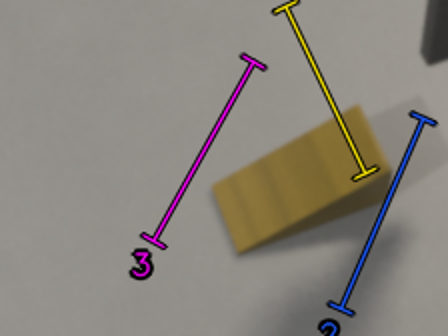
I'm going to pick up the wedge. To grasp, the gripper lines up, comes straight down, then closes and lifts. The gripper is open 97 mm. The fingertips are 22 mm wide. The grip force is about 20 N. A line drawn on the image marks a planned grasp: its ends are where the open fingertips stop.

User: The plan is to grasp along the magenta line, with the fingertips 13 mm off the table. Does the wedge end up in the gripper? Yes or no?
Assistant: No
